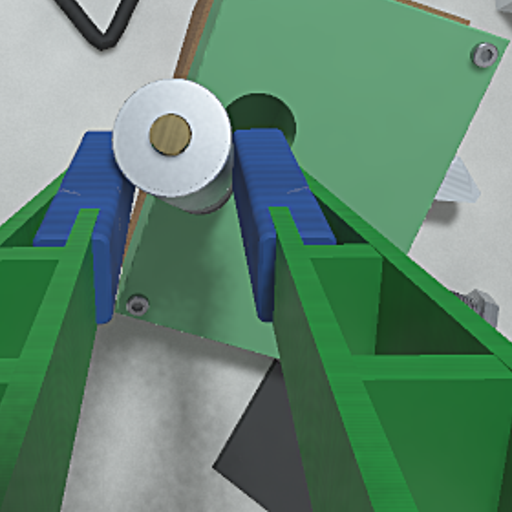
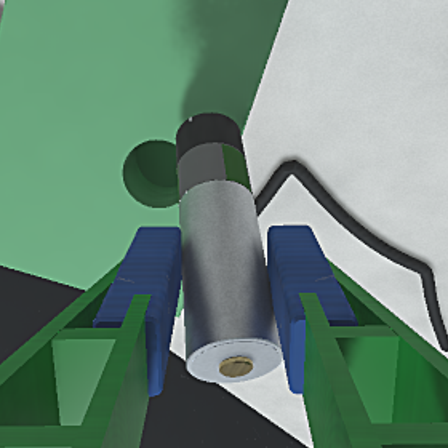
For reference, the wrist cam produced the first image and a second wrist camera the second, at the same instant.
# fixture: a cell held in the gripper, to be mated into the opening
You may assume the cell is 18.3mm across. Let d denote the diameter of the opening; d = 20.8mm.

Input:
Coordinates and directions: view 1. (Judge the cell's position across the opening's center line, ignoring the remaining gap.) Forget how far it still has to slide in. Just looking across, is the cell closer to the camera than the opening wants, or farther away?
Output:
farther away
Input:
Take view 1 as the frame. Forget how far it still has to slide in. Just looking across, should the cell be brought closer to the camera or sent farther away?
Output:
closer
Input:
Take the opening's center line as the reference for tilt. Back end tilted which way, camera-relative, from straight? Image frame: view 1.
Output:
Toward the camera.
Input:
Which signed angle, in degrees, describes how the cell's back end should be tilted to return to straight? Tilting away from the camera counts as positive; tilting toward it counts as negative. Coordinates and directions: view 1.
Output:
+31°
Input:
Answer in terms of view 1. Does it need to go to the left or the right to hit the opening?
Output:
right
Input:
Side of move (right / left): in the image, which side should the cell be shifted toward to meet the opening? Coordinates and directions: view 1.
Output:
Right
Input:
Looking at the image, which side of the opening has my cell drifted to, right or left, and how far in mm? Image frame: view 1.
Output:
Left, 17.2 mm
